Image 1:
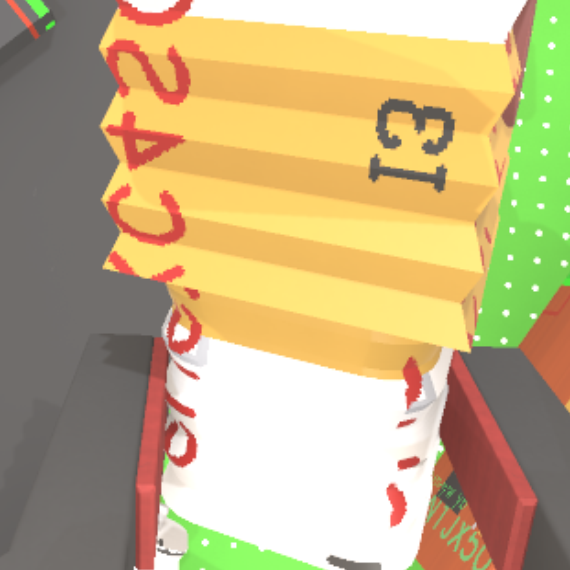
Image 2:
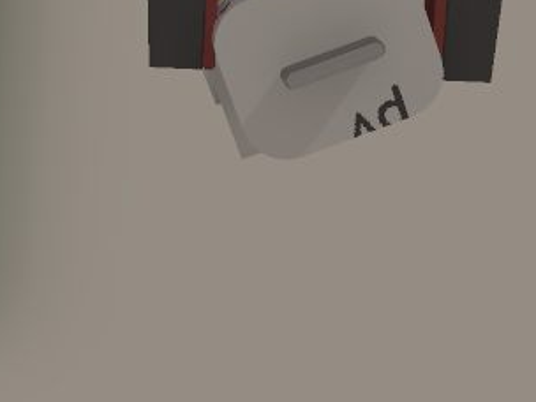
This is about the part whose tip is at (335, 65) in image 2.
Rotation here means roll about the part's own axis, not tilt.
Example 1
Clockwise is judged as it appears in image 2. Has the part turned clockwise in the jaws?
no
